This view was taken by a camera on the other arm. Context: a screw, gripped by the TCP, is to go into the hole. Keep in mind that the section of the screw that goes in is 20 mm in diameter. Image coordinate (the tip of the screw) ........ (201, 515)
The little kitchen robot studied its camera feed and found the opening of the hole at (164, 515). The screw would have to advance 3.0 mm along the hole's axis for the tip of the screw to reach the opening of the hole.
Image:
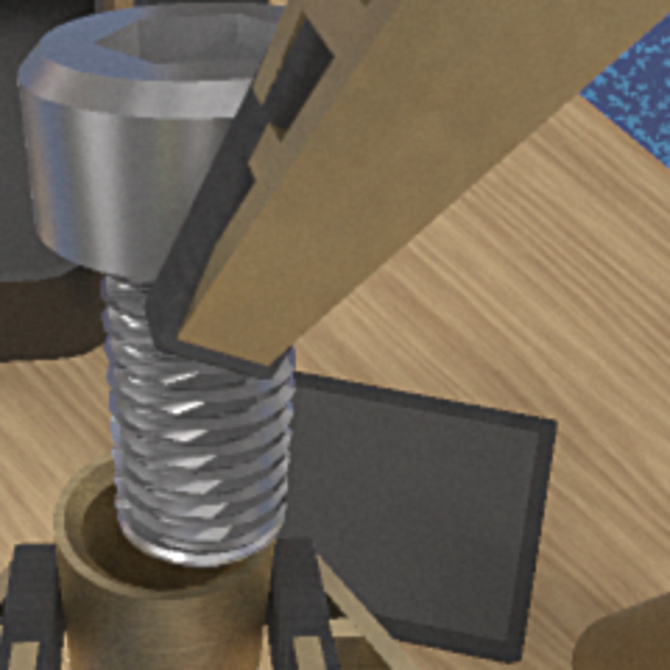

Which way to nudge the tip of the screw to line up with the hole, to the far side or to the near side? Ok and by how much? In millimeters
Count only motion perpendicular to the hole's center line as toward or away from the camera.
Far side, 3.0 mm
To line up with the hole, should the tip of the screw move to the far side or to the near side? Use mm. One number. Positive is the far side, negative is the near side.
3.0
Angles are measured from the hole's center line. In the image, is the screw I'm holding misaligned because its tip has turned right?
Yes
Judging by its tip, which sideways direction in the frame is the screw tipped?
Right
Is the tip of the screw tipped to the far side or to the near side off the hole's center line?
Near side
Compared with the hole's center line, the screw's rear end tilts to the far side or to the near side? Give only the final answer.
Far side
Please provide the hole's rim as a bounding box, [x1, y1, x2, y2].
[80, 458, 249, 578]
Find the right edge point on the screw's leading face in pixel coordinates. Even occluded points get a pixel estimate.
(278, 515)
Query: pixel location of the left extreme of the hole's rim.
(80, 513)
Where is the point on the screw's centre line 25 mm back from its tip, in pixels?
(200, 319)
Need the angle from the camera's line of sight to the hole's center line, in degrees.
45°
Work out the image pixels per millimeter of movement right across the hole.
8.3
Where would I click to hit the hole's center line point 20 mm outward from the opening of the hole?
(164, 382)
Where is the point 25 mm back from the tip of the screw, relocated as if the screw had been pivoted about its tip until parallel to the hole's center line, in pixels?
(208, 336)
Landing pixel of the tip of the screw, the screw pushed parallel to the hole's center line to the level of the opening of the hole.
(200, 533)
